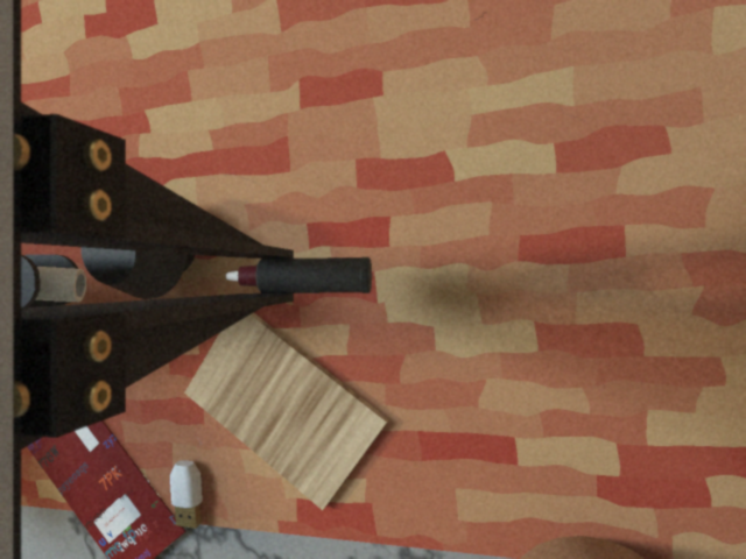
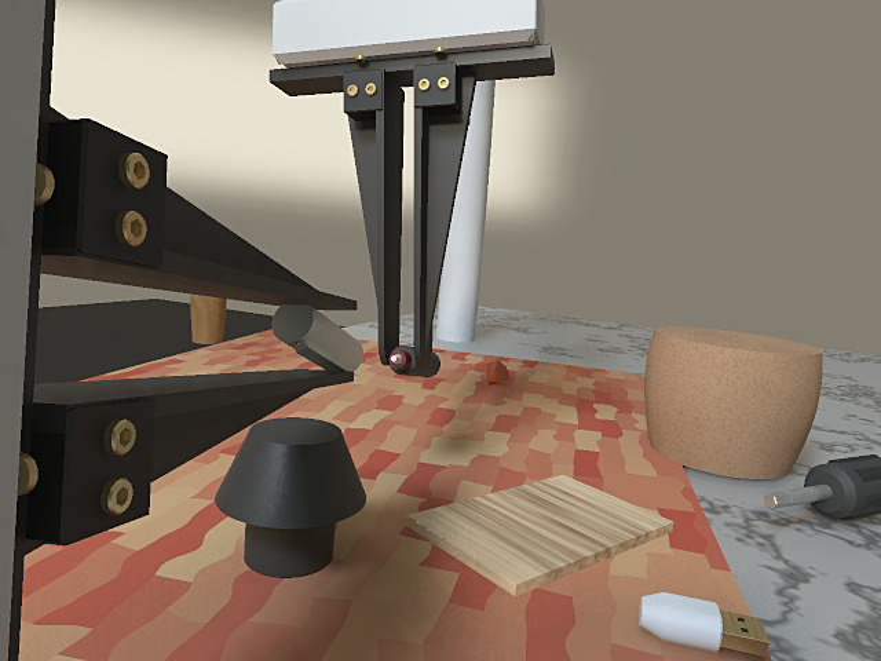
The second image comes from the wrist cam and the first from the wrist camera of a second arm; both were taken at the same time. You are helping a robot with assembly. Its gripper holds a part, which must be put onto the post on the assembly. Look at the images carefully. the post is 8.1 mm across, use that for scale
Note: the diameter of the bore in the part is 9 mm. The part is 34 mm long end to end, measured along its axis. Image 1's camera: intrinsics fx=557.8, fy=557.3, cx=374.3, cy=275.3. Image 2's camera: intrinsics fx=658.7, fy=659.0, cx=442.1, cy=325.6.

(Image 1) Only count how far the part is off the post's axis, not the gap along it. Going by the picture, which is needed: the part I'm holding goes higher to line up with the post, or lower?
higher
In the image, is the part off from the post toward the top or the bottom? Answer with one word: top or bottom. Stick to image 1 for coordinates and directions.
bottom
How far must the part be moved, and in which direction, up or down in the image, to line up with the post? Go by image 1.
3.1 mm up
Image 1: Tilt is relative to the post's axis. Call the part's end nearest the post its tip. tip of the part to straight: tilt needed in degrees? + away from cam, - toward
-13°
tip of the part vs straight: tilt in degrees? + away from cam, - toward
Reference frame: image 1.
+13°
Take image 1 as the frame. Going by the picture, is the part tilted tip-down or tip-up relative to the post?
tip-down
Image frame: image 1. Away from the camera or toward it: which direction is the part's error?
Away from the camera.
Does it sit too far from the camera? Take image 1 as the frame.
Yes.
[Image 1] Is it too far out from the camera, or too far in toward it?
Too far out from the camera, 2.0 mm.
